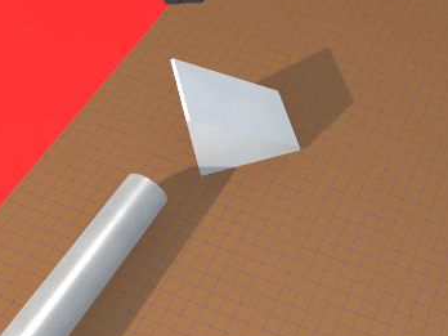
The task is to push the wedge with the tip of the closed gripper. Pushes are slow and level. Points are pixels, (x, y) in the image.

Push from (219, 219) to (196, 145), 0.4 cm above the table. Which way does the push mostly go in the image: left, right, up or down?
up

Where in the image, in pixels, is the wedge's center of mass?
(223, 118)

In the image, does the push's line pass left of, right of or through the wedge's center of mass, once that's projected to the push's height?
Left of it

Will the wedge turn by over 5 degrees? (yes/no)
yes
